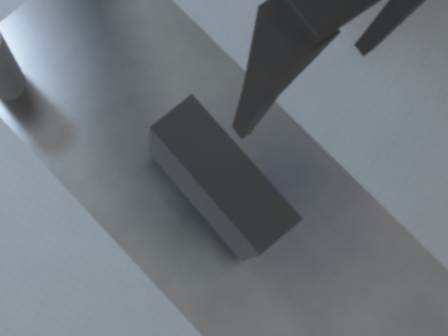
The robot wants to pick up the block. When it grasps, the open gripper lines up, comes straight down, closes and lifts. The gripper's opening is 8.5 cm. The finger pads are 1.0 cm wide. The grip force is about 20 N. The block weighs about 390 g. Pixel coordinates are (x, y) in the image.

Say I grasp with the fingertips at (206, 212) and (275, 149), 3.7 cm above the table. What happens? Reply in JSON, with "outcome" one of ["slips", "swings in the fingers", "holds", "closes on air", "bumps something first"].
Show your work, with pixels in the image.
Way in: clear.
The fingers overlap it by 3.1 cm from their tips.
Width at the pads: 4.6 cm
Once gripped, the pads press on it head-on.
Weight: about 390 g
Center of mass: (218, 182), 1.3 cm horizontally from the middle of where it's gripped
The pads can hold that.
Answer: {"outcome": "holds"}
